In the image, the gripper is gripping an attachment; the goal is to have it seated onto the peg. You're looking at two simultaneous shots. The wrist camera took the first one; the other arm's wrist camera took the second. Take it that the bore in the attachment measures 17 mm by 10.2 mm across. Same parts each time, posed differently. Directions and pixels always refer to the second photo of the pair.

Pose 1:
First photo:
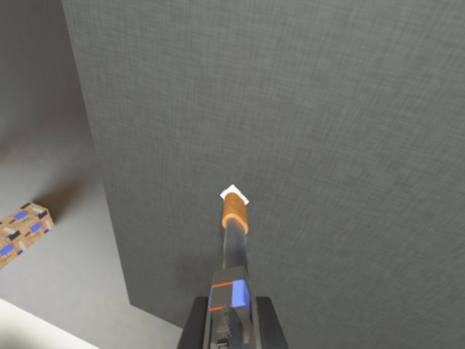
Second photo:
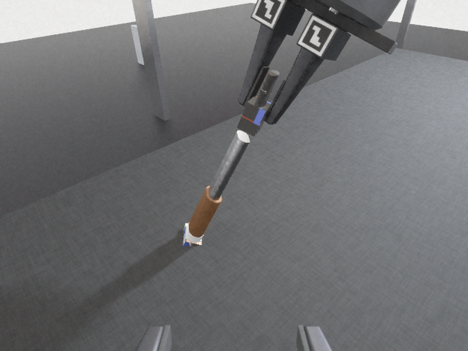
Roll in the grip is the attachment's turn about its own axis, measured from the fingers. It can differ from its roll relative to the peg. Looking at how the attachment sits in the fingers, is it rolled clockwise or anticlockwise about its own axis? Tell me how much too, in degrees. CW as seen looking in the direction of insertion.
anticlockwise, 15°
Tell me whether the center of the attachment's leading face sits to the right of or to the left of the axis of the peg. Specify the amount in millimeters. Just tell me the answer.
right, 1.0 mm
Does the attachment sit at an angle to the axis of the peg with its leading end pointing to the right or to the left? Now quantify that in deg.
right, 3°
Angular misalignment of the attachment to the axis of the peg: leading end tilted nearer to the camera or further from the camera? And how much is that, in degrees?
further, 1°

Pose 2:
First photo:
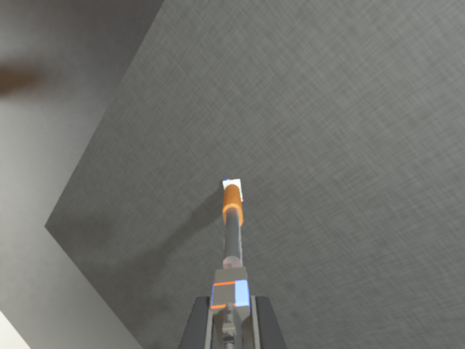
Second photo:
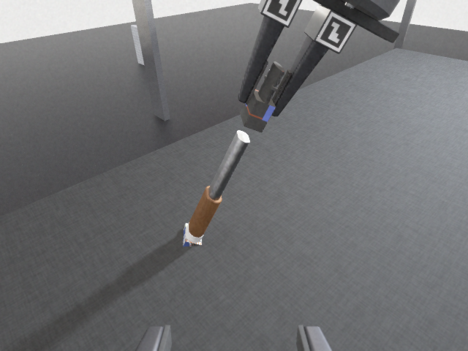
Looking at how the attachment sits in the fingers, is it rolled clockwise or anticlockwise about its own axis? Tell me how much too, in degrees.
anticlockwise, 8°
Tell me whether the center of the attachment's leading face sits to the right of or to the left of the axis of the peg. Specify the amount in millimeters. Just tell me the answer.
right, 0.1 mm
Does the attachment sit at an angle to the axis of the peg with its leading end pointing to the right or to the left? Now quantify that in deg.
0°
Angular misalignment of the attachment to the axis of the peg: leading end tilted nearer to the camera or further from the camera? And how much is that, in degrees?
0°

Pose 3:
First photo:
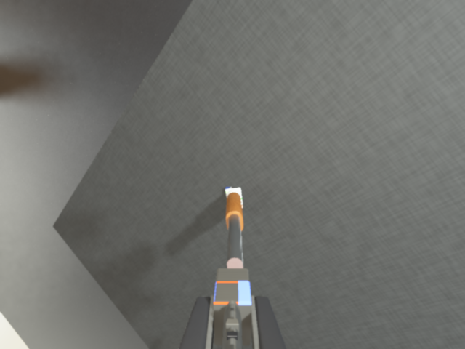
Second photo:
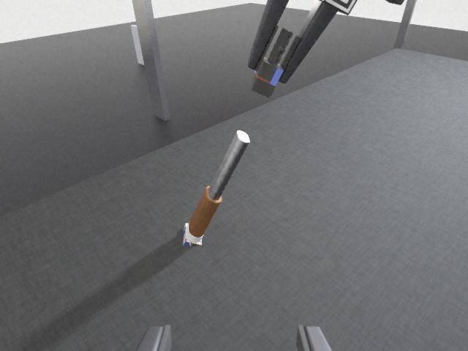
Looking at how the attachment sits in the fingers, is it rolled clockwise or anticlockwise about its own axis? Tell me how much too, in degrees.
0°
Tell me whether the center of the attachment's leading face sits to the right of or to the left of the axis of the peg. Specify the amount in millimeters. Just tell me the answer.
left, 4.7 mm
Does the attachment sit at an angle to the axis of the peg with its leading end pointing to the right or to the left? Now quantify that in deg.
right, 1°
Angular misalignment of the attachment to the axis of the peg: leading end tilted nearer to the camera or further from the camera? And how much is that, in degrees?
nearer, 3°
